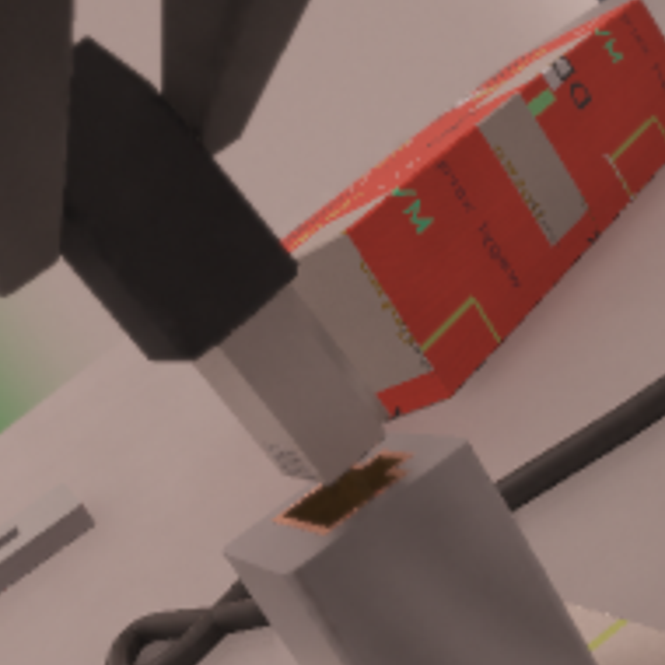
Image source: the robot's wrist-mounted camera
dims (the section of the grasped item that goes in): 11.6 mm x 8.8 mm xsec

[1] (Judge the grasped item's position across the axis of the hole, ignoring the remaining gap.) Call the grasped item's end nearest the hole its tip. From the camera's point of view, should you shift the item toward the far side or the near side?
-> The near side
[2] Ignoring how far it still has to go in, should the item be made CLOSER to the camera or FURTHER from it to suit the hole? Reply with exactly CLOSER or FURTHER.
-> CLOSER
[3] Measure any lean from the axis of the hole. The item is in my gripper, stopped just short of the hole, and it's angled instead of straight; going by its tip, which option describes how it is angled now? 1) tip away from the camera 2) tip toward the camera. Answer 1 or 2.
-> 1
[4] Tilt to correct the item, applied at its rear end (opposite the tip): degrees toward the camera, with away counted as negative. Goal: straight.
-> -3°
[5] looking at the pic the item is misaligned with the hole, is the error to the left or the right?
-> to the right
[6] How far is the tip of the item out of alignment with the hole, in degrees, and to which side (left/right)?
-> 5 degrees, right
